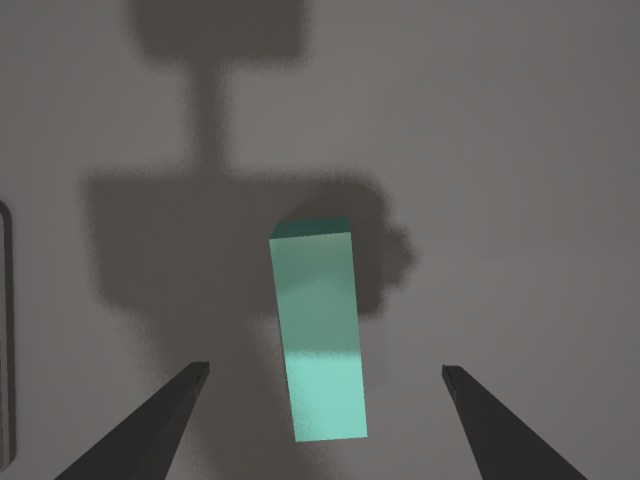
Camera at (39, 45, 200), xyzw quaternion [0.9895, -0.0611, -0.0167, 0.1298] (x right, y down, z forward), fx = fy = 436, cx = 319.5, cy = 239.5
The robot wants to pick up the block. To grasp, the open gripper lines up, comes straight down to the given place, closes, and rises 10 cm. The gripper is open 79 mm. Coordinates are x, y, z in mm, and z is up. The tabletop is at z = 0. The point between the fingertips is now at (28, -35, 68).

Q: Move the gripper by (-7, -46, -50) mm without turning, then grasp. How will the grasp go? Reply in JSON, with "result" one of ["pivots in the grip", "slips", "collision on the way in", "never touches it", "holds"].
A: {"result": "holds"}
